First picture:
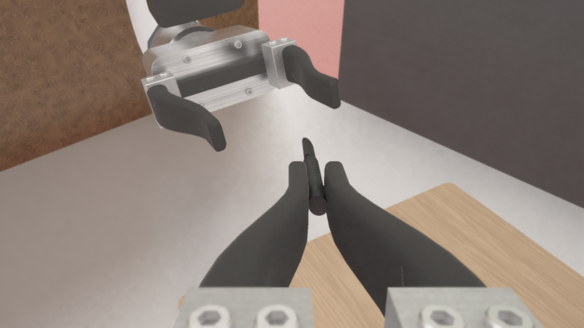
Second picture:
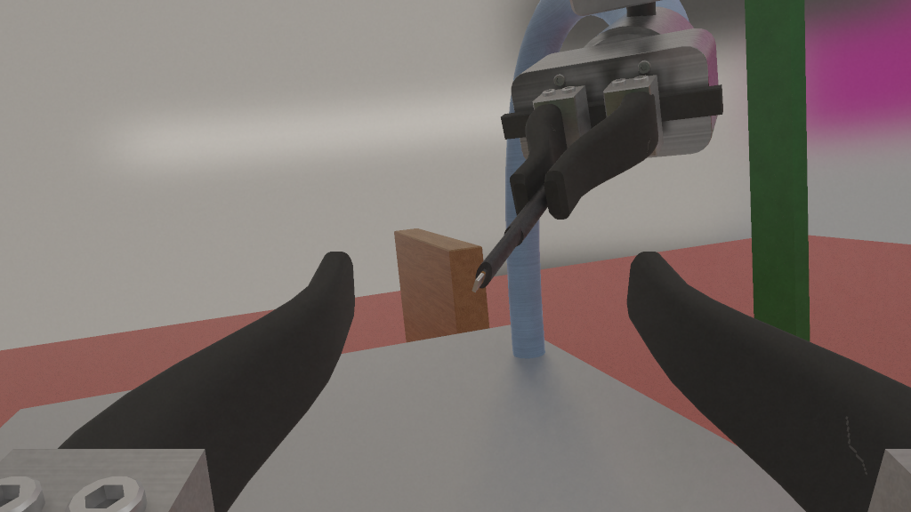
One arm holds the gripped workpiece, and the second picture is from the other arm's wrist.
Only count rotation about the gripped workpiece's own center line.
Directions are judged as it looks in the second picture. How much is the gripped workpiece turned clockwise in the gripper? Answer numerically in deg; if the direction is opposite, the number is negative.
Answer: 28
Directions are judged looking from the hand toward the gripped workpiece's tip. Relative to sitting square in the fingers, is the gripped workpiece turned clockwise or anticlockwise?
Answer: anticlockwise
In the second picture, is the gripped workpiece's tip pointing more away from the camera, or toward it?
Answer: toward
